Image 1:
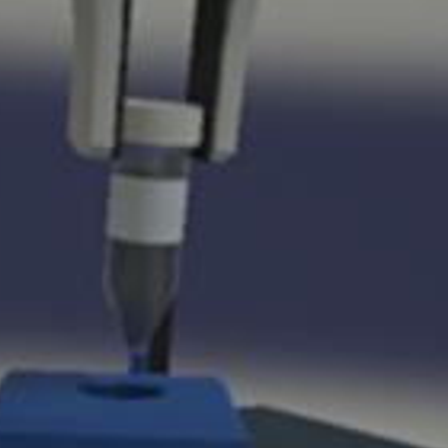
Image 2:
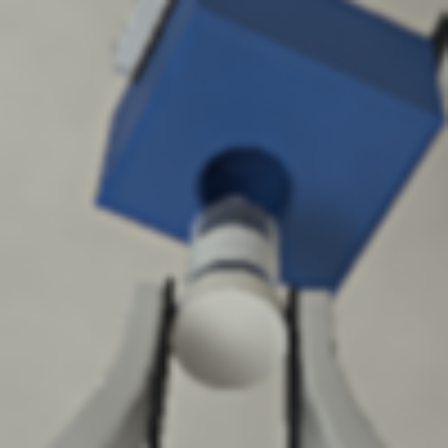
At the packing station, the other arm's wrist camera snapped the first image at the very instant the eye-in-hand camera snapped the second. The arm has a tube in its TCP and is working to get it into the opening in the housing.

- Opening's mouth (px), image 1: (122, 388)
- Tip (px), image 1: (134, 349)
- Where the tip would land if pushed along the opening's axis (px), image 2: (236, 183)
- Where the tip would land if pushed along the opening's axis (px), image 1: (132, 389)
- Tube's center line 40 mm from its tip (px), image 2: (229, 334)
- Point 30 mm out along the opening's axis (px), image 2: (241, 295)
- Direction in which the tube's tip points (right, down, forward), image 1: [-0.08, 0.92, 0.39]
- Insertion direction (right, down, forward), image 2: [0.03, -0.52, 0.85]
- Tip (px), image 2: (235, 206)
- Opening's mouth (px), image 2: (245, 190)
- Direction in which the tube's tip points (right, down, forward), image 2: [0.03, -0.43, 0.90]
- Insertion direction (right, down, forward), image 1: [-0.04, 0.95, 0.31]
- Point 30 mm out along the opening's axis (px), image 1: (129, 219)

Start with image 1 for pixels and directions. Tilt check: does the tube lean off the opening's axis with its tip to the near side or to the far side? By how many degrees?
Far side, 5°

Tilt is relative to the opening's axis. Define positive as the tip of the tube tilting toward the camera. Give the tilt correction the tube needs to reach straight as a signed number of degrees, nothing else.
5
